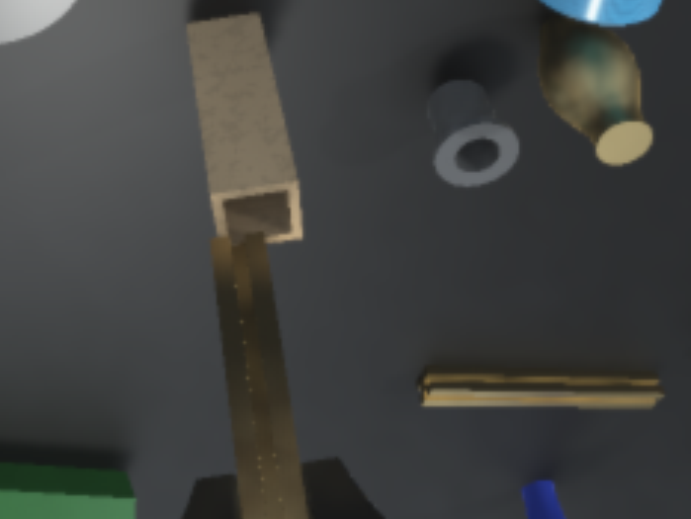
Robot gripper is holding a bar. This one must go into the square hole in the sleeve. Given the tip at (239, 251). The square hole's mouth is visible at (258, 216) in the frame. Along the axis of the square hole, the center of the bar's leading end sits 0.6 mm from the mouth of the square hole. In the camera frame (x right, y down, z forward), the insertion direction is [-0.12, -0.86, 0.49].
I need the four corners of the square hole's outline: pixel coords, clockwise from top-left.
(221, 200), (288, 189), (292, 233), (229, 242)

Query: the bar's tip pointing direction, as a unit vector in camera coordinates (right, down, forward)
[-0.11, -0.89, 0.45]

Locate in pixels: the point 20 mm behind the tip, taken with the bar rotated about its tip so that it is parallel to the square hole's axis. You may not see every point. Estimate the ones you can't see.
(252, 338)

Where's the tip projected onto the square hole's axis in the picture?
(258, 219)

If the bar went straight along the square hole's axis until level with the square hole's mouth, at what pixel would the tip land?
(238, 248)

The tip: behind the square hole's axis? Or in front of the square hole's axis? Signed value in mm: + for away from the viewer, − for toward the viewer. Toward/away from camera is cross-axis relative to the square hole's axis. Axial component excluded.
7.9

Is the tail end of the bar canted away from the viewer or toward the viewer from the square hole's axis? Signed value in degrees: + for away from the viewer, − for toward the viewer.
2

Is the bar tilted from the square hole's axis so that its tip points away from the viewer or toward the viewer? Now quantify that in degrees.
2° toward

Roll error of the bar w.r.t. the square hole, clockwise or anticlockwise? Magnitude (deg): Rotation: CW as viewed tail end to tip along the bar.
1° clockwise
